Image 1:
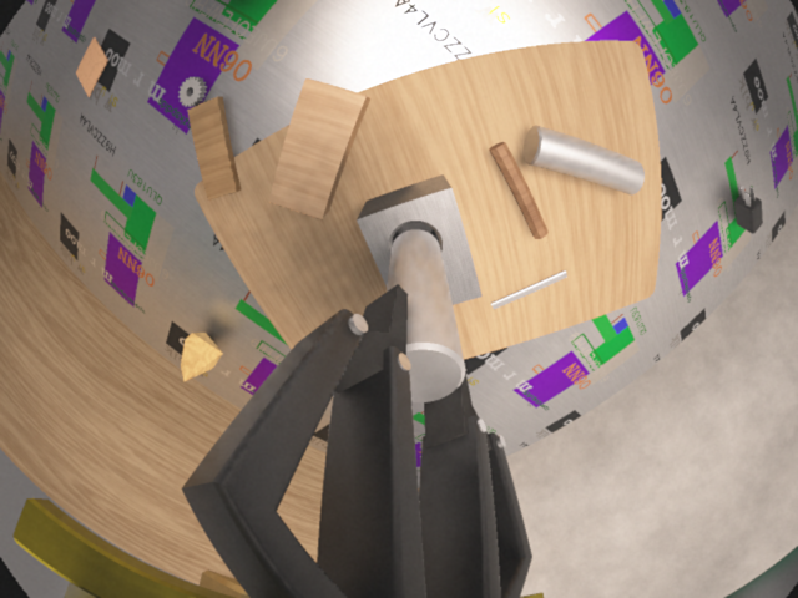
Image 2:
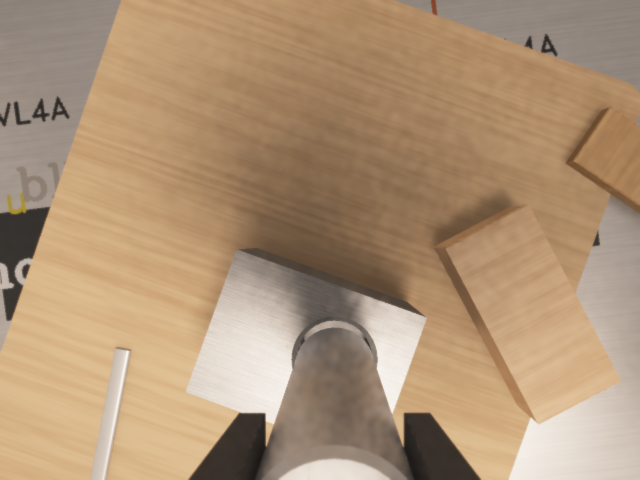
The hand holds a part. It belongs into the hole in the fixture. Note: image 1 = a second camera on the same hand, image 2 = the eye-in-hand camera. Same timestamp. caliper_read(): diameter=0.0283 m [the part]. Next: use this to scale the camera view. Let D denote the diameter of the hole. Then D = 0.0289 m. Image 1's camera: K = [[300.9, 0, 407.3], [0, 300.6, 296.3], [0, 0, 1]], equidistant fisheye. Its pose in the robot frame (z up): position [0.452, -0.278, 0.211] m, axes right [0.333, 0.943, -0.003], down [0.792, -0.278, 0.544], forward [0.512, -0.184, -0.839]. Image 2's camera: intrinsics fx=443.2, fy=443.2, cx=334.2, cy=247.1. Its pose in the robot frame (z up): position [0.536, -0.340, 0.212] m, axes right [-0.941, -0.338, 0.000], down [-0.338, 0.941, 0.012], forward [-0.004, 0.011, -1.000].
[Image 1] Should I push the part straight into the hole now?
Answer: Yes. It's lined up and straight, so push it straight in.
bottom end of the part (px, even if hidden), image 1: (415, 251)
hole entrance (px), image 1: (415, 246)
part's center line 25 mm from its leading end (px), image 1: (416, 272)
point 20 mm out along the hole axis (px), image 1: (416, 260)
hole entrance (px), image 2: (334, 359)
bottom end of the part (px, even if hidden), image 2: (334, 365)
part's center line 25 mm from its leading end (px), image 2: (334, 388)
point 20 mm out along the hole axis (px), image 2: (334, 375)
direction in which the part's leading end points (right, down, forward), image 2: [0.00, -0.01, 1.00]
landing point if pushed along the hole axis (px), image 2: (334, 359)
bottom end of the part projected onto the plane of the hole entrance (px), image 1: (415, 246)
